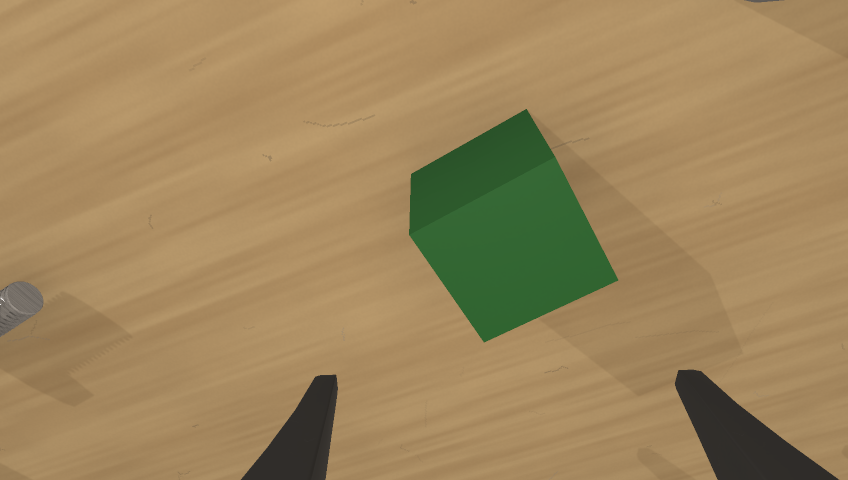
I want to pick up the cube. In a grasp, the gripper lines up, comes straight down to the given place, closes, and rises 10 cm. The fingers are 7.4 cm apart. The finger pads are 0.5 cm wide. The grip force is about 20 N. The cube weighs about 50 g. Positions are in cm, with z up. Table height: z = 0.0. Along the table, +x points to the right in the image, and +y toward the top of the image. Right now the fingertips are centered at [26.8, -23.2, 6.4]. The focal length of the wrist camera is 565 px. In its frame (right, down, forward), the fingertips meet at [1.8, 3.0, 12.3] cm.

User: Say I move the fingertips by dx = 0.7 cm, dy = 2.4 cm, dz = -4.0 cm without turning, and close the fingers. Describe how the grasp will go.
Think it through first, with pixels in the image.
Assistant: Open fingertips: [374, 202] and [659, 199]
Their height above the table: 2.3 cm
Way in: clear.
The fingers overlap it by 1.5 cm from their tips.
They meet a corner or a slope.
That's too steep for friction to hold.
Answer: It slips out of the fingers as they lift.
